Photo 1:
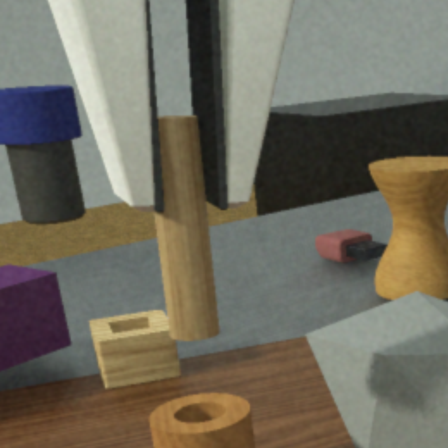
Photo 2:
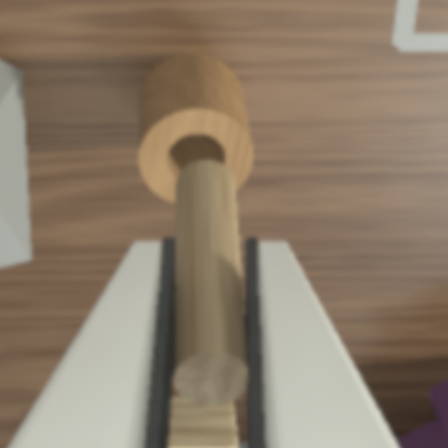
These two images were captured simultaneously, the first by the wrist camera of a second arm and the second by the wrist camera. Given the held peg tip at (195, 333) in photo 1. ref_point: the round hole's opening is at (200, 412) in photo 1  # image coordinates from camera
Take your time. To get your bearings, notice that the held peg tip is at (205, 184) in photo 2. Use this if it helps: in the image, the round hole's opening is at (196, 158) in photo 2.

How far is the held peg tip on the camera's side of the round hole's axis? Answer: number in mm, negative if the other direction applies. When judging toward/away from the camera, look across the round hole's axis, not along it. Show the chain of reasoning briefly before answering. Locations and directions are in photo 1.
Photo 1: tip at (195, 333), round hole at (200, 412)
Photo 2: tip at (205, 184), round hole at (196, 158)
Let g be the gap along the axis, d the offset away from photo 1's camera, and s the offset to the right in photo 1
s ≈ 1.3 mm
In photo 1 it looks 14.4 mm out along the axis: 0.92 g + 0.38 d = 14.4
In photo 2 it looks 4.0 mm out along the axis: 0.56 g + 0.8 d - 0.23 s = 4.0
Solving: g = 18.9 mm, d = -7.9 mm
Answer: 7.9
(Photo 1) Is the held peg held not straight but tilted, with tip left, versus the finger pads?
No
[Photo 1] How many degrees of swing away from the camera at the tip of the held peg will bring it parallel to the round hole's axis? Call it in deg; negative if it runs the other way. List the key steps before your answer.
If it were straight, the held peg would be seen about 72° from end-on
It's seen about 75° from end-on
Its tail end leans 75 - 72 = 3° farther from the camera, so its tip points closer to the camera
Answer: 3
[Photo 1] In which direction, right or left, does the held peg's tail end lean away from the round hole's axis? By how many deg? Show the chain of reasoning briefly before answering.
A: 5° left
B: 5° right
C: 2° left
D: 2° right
Tip at (195, 333)
30 mm back along its center line: (175, 163)
If it were straight, that would be at (169, 165)
The difference has a component of 6.0 px right
At about 6.03 px/mm, that's 6.0 / 6.03 = 1.0 mm
Its tail end leans asin(1.0 / 30) = 2° that way, so its tip points left
Answer: D
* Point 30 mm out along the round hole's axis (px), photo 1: (177, 264)
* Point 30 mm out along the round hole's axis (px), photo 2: (207, 274)
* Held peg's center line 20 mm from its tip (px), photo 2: (208, 275)
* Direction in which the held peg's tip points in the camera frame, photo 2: [-0.04, -0.43, 0.90]
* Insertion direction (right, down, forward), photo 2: [-0.08, -0.40, 0.91]
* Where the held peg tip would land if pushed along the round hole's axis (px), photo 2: (198, 119)
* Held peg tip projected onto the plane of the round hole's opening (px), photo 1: (209, 426)
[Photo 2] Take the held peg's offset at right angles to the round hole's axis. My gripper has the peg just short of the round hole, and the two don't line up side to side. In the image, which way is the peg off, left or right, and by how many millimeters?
Right, 1.0 mm
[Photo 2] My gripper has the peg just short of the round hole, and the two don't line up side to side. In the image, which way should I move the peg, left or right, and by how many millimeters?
Left, 1.0 mm
